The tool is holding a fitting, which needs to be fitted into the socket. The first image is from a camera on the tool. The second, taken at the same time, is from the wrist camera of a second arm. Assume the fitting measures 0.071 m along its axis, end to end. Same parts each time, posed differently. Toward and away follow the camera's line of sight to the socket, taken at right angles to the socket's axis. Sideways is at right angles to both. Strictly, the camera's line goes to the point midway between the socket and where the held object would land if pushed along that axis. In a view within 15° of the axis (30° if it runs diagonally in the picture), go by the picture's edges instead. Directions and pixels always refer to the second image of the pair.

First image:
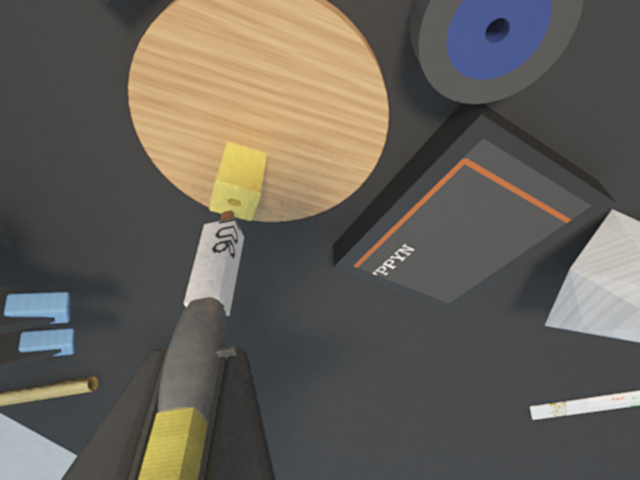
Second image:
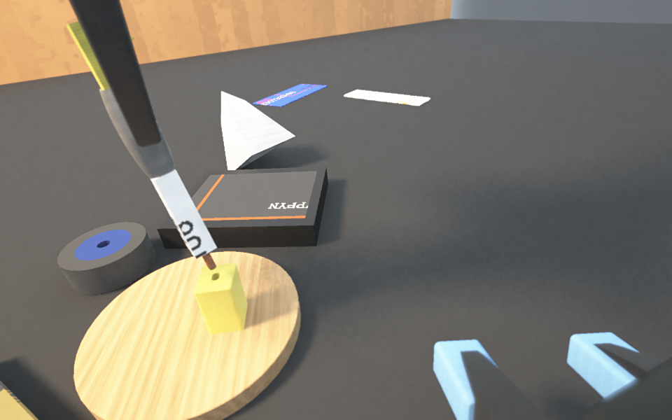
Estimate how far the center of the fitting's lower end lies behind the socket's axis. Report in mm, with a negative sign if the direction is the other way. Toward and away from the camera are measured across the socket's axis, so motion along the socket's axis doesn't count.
-1

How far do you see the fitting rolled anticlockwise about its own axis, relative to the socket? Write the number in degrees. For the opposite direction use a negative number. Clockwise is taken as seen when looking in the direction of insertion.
32

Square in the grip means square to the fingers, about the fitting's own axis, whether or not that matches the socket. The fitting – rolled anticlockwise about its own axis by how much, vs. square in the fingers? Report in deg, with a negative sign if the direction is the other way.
11
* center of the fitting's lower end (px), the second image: (212, 266)
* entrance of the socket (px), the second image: (215, 276)
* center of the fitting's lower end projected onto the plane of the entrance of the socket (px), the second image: (216, 278)
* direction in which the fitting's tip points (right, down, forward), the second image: [0.21, 0.82, 0.52]

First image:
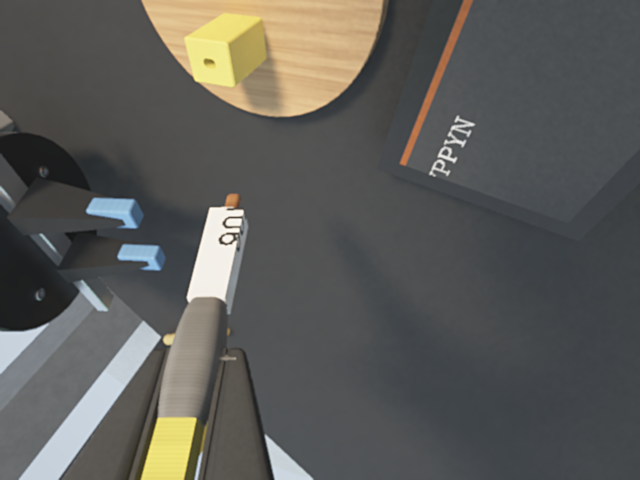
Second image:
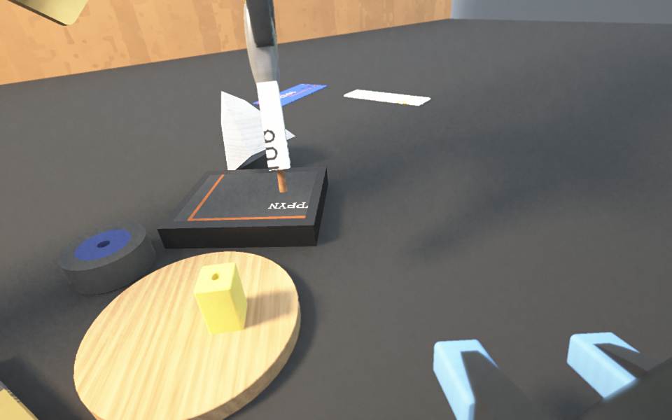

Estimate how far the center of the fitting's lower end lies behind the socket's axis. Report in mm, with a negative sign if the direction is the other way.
8

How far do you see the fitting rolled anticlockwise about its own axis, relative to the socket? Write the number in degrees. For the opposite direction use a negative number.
1

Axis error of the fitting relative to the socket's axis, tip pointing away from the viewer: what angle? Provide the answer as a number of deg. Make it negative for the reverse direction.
-21

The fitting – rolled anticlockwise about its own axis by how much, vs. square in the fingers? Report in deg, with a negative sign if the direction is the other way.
0
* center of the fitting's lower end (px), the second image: (283, 191)
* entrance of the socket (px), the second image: (215, 276)
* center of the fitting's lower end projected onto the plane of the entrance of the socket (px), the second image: (292, 241)
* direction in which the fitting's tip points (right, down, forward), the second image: [0.12, 0.98, 0.19]

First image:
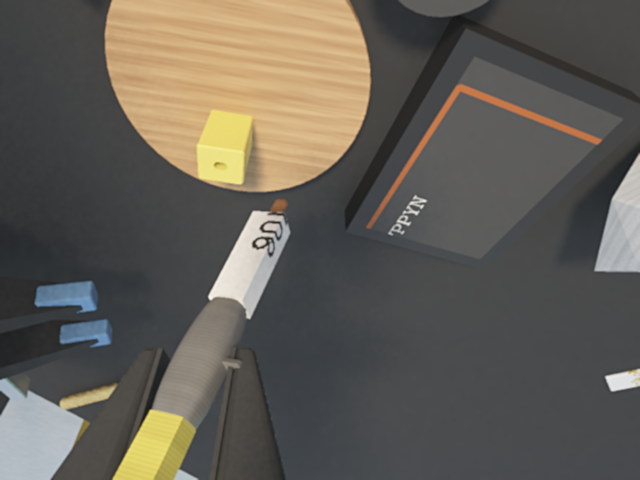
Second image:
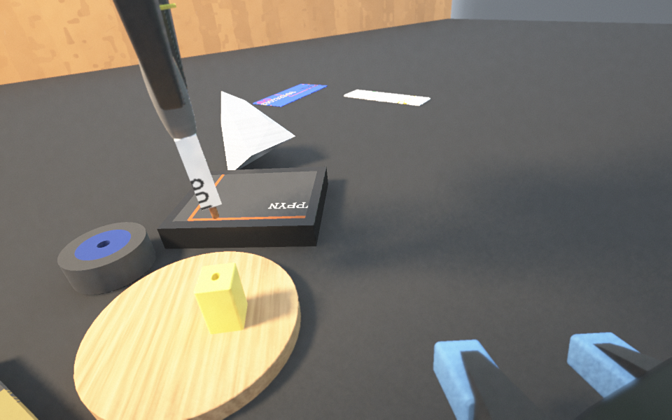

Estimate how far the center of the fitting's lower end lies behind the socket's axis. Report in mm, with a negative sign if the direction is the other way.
17

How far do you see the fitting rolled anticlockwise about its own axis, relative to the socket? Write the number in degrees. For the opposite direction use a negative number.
19

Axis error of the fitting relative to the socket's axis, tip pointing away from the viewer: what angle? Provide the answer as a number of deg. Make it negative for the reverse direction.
13

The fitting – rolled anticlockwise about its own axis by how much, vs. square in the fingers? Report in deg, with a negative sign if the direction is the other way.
7
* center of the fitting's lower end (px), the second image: (215, 215)
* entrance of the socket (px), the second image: (215, 276)
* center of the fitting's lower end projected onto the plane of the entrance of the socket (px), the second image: (223, 243)
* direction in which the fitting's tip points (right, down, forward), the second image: [0.03, 0.71, 0.71]

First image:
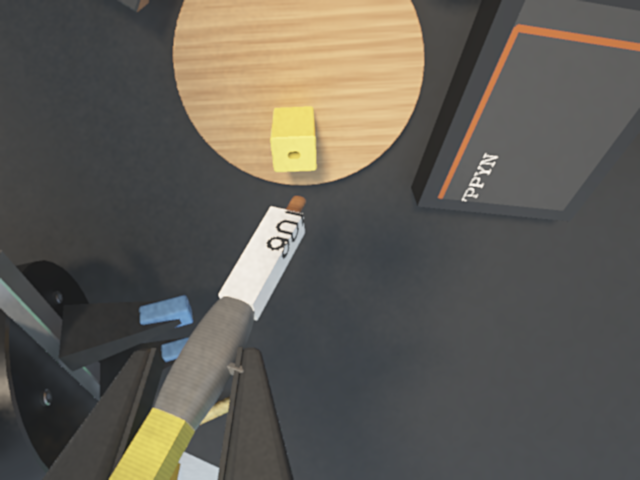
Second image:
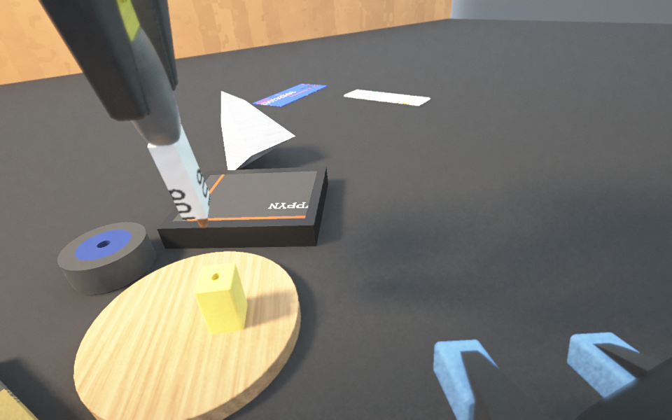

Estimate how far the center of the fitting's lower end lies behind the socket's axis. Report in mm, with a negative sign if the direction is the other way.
1

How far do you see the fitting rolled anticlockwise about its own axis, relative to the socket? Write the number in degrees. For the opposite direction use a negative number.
0

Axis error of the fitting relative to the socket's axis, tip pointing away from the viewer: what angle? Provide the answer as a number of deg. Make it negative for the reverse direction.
21

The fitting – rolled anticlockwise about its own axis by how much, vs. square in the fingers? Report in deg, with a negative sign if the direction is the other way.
1
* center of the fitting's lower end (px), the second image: (204, 223)
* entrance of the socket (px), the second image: (215, 276)
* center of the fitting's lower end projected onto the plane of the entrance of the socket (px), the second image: (220, 272)
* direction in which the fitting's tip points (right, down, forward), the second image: [-0.04, 0.61, 0.79]
